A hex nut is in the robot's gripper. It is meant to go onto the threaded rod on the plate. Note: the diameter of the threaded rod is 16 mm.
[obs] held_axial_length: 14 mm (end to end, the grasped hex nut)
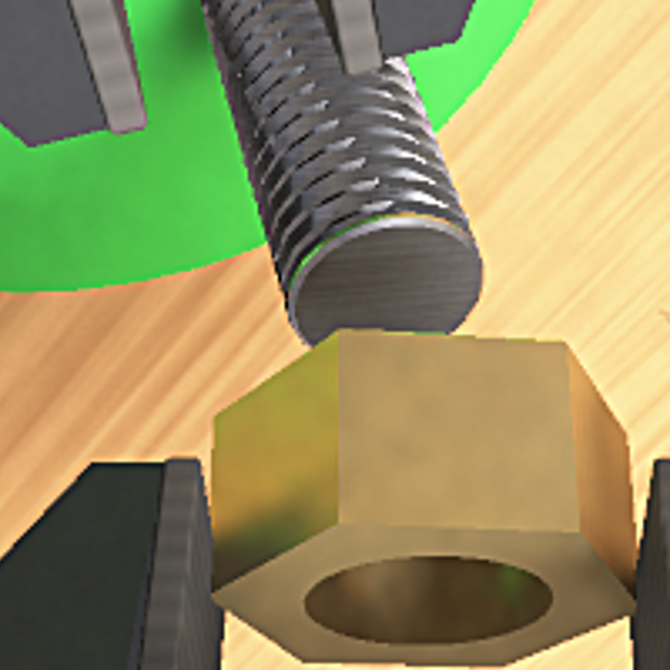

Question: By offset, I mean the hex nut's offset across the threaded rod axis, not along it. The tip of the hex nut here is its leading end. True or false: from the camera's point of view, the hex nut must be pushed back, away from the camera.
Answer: True
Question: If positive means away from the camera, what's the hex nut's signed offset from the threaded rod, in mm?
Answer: -0.7 mm
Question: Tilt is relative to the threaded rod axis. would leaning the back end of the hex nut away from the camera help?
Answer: no
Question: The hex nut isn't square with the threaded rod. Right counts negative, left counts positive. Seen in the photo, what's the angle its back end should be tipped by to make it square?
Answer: -15°
